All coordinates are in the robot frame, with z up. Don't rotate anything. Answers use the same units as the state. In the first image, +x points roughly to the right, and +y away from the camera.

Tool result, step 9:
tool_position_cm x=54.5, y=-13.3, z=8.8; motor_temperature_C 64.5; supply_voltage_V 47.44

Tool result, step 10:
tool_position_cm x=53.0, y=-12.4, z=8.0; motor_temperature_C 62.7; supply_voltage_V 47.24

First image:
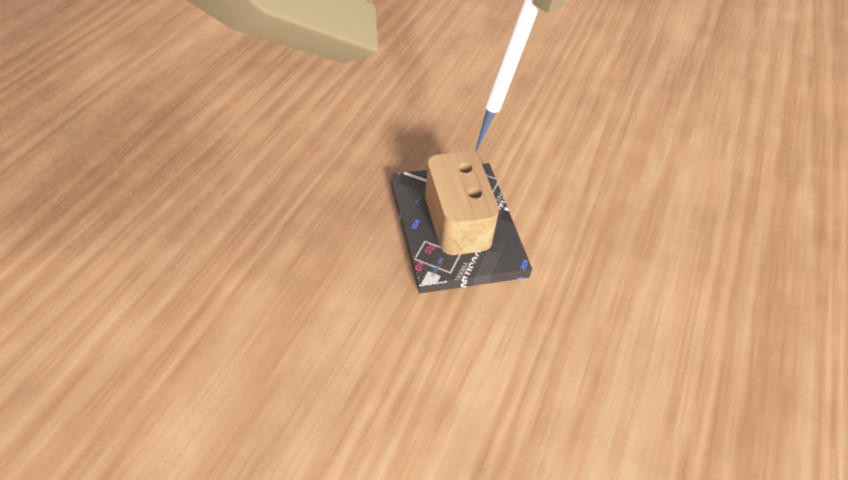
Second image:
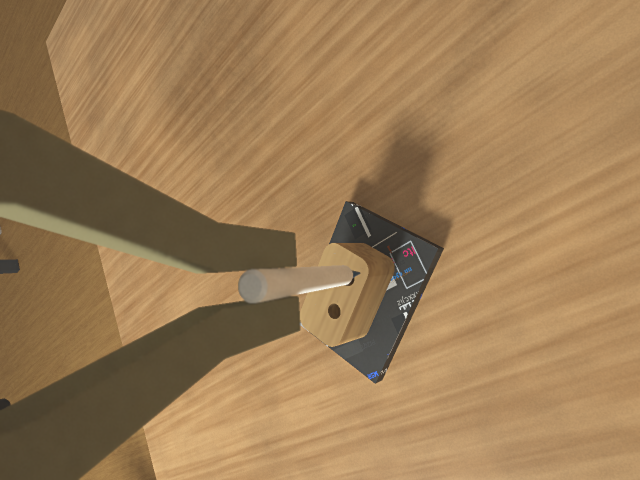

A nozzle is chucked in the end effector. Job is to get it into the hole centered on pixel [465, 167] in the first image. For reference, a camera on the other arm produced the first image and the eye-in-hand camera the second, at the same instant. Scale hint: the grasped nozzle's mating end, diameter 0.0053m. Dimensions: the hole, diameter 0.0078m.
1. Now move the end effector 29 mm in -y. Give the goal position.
x=53.0, y=-15.3, z=8.0
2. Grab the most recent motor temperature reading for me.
62.7 C
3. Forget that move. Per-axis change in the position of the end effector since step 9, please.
x=-1.5, y=0.9, z=-0.8
